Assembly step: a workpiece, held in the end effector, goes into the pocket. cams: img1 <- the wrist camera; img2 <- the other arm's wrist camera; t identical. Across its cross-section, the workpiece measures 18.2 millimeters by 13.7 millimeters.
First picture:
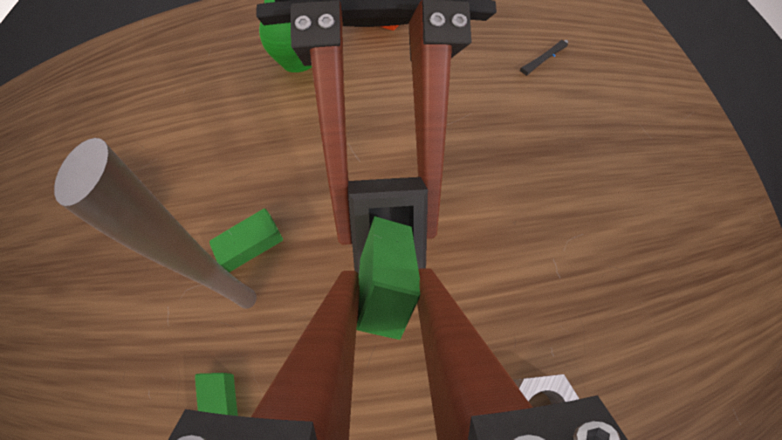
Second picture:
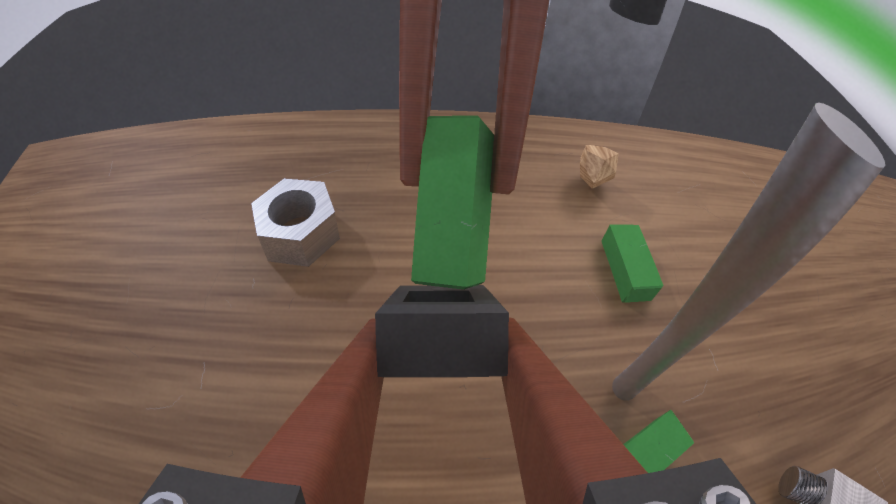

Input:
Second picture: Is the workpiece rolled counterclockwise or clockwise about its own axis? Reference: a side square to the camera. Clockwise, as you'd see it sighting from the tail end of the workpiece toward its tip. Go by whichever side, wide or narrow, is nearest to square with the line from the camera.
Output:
Clockwise
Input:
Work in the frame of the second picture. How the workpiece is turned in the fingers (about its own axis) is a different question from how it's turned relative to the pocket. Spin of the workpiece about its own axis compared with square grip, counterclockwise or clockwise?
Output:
Clockwise
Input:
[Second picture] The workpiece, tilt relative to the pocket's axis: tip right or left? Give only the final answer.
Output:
Left
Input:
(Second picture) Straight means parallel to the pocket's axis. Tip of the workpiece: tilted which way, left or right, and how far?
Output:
5° to the left
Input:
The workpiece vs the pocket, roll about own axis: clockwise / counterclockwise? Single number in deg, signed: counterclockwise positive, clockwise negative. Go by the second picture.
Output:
-19
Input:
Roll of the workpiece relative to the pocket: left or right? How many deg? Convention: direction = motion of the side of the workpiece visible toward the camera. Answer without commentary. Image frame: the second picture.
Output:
Left, 19°
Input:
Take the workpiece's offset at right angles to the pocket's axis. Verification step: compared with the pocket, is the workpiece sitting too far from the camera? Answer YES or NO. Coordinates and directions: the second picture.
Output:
YES
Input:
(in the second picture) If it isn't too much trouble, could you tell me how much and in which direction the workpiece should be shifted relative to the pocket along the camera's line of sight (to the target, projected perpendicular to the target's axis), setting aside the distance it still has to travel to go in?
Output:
2 mm toward the camera
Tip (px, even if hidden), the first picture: (385, 242)
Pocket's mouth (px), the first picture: (391, 232)
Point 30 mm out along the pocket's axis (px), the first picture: (403, 277)
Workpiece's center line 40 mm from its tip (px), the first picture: (387, 312)
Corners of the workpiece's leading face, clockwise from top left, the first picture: (376, 218), (408, 227), (393, 264), (363, 256)
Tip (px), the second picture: (450, 284)
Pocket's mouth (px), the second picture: (438, 295)
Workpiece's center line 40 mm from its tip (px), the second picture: (462, 128)
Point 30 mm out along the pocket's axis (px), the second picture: (438, 174)
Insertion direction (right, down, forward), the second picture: [0.00, 1.00, 0.04]
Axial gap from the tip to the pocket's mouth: 3 mm
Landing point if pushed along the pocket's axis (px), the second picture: (450, 294)
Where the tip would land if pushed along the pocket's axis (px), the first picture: (384, 238)
